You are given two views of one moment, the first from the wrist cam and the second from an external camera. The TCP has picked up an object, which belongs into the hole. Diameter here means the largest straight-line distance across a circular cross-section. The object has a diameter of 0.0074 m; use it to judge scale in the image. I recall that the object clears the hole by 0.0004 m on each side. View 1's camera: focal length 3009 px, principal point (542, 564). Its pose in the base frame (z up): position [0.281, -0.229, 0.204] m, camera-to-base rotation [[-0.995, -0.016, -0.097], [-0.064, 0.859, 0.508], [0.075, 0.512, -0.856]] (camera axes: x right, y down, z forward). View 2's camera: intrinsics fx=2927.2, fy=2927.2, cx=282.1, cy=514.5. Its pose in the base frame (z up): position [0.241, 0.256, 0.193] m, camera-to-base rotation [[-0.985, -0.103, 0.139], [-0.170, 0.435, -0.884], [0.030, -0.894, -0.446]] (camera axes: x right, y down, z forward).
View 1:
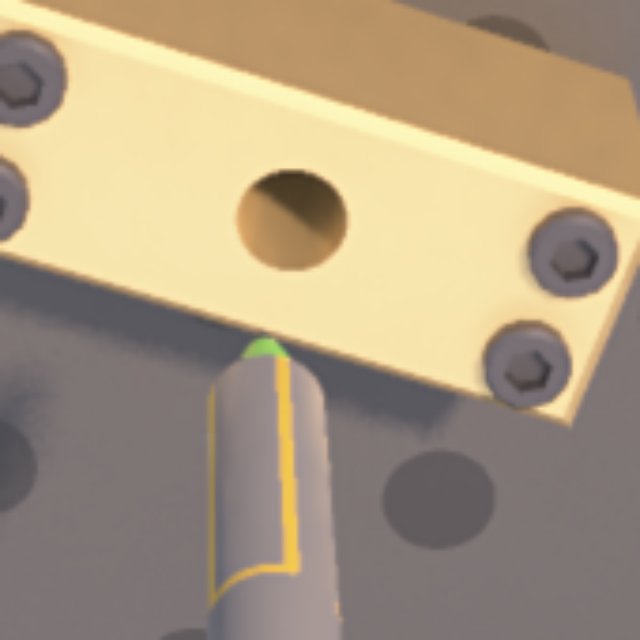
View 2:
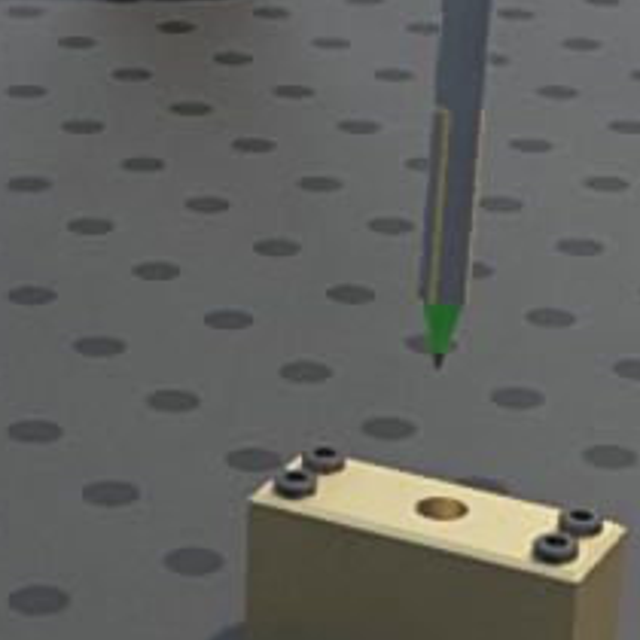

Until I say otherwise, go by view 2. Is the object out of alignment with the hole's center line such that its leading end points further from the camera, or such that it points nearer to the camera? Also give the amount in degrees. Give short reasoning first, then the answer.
Leading end at (437, 368)
50 mm back along its center line: (464, 36)
If it were straight, that would be at (456, 39)
The difference has a component of 4.6 px further from the camera
At about 2.13 px/mm, that's 4.6 / 2.13 = 2.2 mm
Its back end leans asin(2.2 / 50) = 3° that way, so its leading end points nearer to the camera
So: 3 degrees nearer
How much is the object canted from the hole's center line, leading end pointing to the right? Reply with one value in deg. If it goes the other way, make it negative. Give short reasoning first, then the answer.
Leading end at (437, 368)
50 mm back along its center line: (464, 36)
If it were straight, that would be at (456, 39)
The difference has a component of 7.7 px to the right
At about 7.16 px/mm, that's 7.7 / 7.16 = 1.1 mm
Its back end leans asin(1.1 / 50) = 1° that way, so its leading end points to the left
So: -1
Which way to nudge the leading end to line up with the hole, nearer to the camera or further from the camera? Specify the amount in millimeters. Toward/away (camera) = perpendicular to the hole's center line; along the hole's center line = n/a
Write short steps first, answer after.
View 2: leading end at (437, 368), hole at (441, 508)
View 1: leading end at (263, 335), hole at (292, 220)
Let g be the gap along the axis, d the offset away from view 2's camera, and s the offset to the right in view 2
s ≈ -1.9 mm
In view 2 it looks 20.5 mm out along the axis: 0.9 g + 0.44 d = 20.5
In view 1 it looks 7.7 mm out along the axis: 0.41 g - 0.91 d - 0.06 s = 7.7
Solving: g = 22.0 mm, d = 1.6 mm
So: 1.6 mm nearer
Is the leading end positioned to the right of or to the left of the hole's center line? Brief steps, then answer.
Leading end at (437, 368), hole at (441, 508)
Gap along the axis ≈ 22.1 mm
Pushed straight in, it lands at (429, 503)
Its miss has a component of 12.4 px to the left
Scale that way ≈ 6.67 px/mm
Offset = 12.4 / 6.67 = 1.9 mm
So: Left
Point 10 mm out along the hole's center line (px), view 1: (292, 278)
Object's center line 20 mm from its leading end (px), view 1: (268, 468)
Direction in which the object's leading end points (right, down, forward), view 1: [-0.09, -0.47, 0.88]
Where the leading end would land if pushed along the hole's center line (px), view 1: (265, 201)
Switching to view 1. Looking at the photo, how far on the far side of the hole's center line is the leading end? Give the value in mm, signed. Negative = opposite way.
-1.5
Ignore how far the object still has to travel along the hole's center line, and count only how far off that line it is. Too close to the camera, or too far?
Too close.
